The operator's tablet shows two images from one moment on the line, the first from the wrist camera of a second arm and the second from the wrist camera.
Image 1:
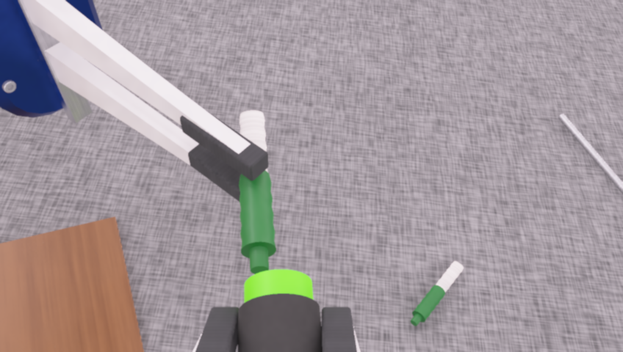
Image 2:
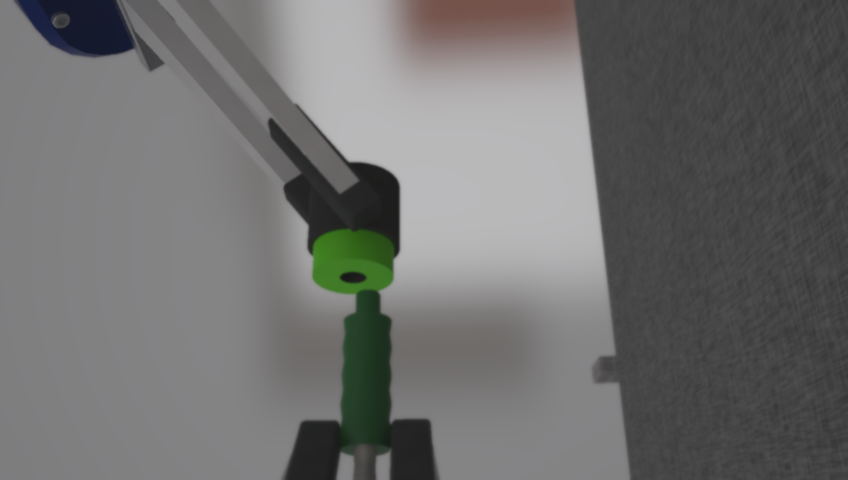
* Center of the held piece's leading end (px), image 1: x=259, y=270
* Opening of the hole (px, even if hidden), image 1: x=278, y=285
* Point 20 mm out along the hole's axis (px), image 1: x=276, y=221
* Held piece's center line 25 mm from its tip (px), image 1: x=255, y=197
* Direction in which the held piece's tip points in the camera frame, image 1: [0.10, 0.80, -0.59]
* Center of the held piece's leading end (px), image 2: x=368, y=294
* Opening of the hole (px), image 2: x=353, y=277
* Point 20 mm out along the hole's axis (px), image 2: x=350, y=363
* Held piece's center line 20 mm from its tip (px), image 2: x=366, y=385
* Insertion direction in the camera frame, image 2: [-0.02, -0.88, 0.48]
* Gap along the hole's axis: 6.5 mm
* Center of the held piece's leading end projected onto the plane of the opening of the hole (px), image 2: x=368, y=267
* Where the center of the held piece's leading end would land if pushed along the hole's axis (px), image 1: x=259, y=291
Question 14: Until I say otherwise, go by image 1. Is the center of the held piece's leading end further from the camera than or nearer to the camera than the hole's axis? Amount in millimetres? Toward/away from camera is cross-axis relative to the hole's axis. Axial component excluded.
Further, 3.8 mm
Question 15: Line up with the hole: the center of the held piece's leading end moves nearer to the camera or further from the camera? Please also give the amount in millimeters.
Nearer, 3.8 mm
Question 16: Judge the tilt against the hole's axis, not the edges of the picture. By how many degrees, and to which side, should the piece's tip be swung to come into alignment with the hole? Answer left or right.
2.0 degrees, left
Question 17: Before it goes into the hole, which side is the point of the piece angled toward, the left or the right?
It's angled toward the right.
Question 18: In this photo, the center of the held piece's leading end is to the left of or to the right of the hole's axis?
Left
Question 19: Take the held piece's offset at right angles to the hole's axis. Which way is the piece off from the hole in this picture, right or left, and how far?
Left, 5.0 mm
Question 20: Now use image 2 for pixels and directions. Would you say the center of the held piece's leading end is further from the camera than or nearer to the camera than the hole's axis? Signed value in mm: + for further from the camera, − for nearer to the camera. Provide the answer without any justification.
-5.3
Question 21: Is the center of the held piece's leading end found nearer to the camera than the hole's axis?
Yes
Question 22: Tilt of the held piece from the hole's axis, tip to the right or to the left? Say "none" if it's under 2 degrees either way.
none
